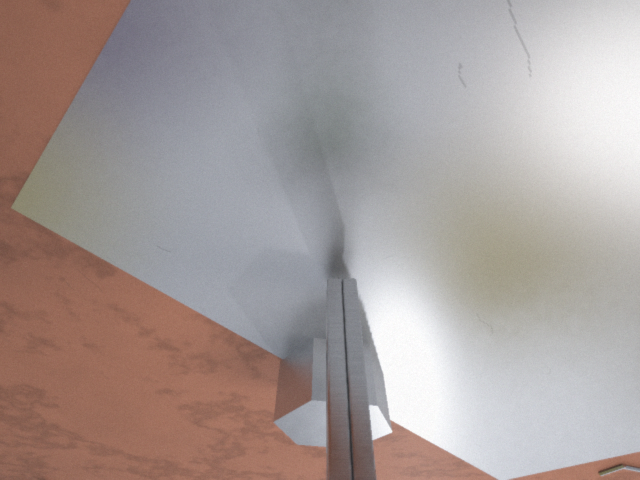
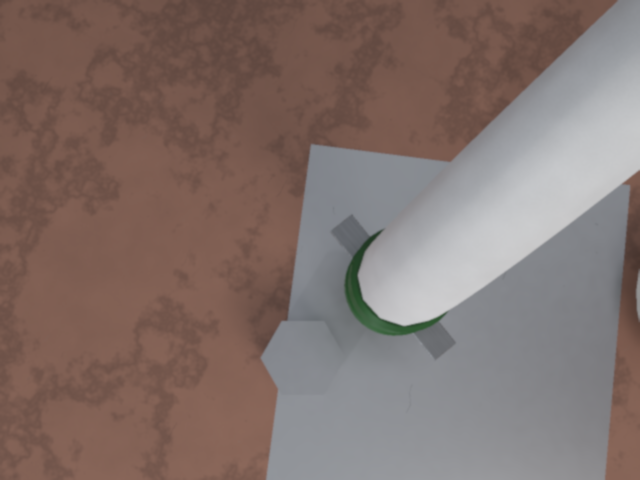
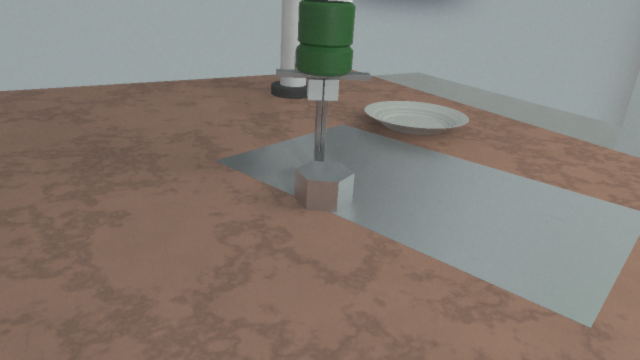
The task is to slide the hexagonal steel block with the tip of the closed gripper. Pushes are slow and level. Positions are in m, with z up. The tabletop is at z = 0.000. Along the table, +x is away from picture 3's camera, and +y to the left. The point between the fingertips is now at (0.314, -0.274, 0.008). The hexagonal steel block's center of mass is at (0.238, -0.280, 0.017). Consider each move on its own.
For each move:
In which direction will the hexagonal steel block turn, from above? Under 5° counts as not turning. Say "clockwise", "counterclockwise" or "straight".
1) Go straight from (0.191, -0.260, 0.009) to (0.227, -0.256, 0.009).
clockwise
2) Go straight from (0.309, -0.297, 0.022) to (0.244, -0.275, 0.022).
counterclockwise
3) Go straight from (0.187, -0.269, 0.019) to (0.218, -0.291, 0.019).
counterclockwise
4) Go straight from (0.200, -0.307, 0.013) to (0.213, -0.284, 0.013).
clockwise
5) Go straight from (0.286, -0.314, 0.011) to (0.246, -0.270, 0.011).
counterclockwise
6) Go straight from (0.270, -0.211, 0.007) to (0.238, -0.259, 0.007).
counterclockwise
